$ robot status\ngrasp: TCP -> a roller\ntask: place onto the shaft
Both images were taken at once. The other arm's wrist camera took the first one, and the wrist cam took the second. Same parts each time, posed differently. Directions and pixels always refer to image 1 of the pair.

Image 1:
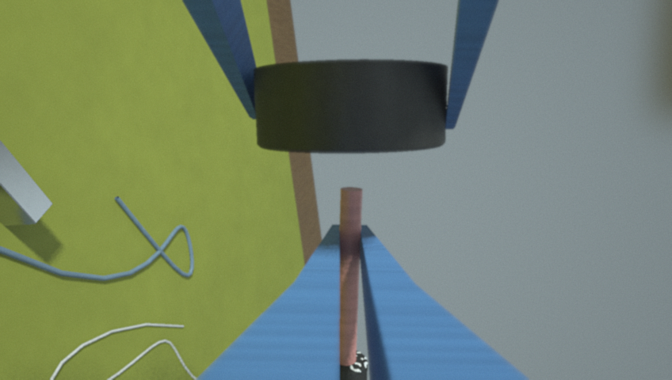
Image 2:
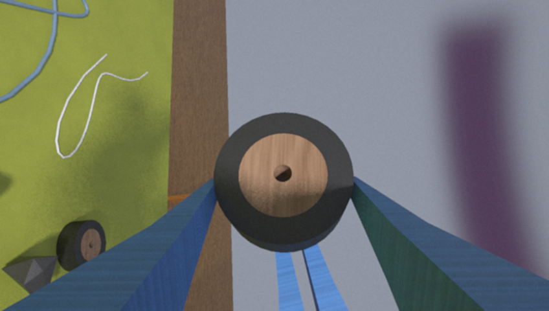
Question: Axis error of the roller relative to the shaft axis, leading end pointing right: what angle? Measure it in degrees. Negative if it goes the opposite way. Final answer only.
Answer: 2

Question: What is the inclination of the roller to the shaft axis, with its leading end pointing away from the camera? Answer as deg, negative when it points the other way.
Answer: -1

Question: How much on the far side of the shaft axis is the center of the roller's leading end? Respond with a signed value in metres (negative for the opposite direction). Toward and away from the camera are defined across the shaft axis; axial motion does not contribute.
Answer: -0.0056

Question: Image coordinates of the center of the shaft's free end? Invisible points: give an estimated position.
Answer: [351, 189]

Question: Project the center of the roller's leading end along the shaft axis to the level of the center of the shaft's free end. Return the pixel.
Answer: [348, 192]

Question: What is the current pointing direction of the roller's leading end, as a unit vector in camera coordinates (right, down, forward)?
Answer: [0.01, 0.98, 0.18]

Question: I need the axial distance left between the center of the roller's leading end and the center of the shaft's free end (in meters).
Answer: 0.0140 m

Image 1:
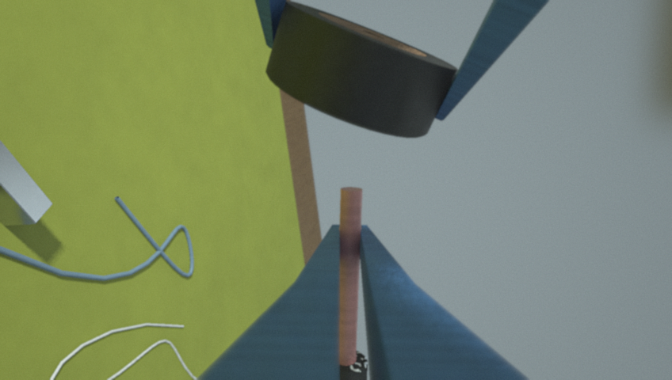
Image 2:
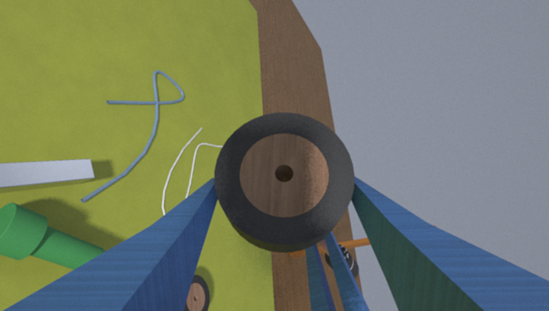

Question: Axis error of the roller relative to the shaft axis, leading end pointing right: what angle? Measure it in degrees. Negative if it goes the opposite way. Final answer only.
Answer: -19

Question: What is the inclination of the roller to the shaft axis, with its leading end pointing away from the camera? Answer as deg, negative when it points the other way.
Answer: 13

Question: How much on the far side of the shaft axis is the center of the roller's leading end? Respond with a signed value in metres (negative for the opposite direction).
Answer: 0.0066

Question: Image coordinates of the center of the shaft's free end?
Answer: [351, 189]

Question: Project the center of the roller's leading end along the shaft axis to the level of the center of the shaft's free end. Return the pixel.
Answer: [345, 184]

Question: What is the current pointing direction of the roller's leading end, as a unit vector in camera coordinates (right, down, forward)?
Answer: [-0.34, 0.85, 0.40]

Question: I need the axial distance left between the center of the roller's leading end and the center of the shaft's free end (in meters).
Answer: 0.0263 m

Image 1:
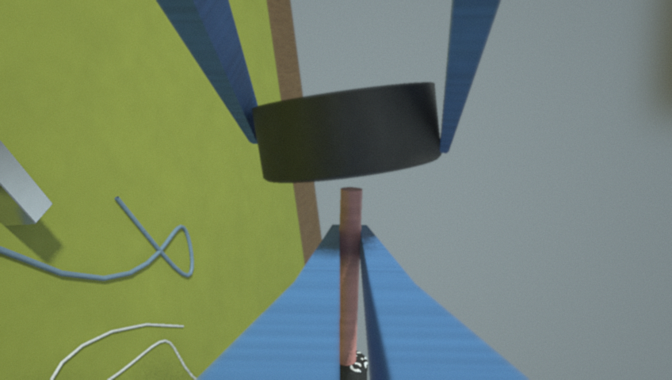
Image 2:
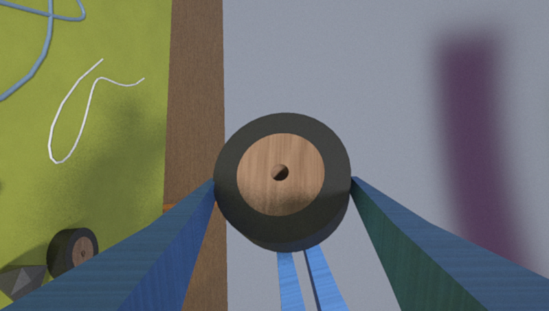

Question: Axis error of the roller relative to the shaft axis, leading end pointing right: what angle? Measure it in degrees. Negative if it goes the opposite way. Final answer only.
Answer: 9

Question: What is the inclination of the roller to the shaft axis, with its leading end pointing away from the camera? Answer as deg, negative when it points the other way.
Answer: -2

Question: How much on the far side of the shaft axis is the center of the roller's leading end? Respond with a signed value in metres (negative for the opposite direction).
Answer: -0.0014

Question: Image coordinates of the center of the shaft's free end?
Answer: [351, 189]

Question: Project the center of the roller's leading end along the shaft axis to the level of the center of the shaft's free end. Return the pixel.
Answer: [350, 189]

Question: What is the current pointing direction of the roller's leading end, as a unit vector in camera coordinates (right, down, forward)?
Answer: [0.13, 0.98, 0.15]

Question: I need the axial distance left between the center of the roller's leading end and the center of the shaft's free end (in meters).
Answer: 0.0070 m
